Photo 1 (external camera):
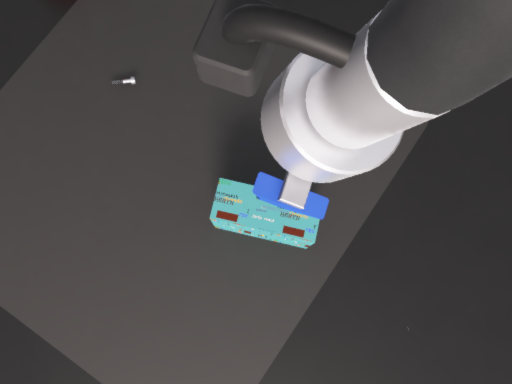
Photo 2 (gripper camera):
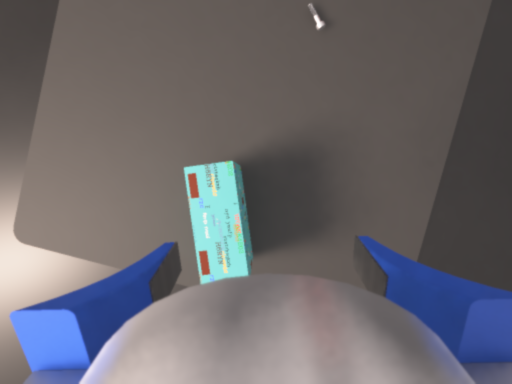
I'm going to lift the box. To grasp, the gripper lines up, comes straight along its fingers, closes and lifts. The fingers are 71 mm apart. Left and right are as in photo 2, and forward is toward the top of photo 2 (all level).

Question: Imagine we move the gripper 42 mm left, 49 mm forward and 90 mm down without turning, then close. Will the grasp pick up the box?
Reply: Yes.

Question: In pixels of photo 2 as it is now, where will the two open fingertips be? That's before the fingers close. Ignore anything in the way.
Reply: (163, 157) and (256, 153)
